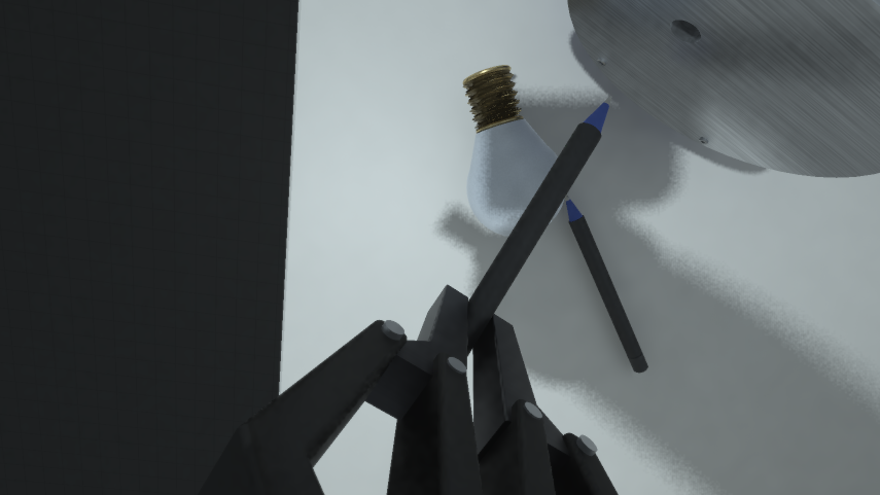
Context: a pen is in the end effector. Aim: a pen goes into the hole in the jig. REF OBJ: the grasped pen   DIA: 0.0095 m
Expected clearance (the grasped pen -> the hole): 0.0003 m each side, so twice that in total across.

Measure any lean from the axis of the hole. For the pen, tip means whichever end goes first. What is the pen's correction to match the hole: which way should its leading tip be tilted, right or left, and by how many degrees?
Right, 3 degrees
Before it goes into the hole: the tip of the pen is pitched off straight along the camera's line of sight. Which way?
Away from the lens
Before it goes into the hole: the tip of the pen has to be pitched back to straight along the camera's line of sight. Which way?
Toward the lens
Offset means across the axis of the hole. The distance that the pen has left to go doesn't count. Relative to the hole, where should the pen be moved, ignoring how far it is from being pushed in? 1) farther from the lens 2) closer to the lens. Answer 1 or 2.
2
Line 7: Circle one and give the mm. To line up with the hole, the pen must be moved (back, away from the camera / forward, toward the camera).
Forward, toward the camera, 19.8 mm
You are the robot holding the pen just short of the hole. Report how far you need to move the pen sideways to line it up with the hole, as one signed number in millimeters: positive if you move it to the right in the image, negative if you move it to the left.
+8.2 mm
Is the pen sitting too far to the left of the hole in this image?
Yes
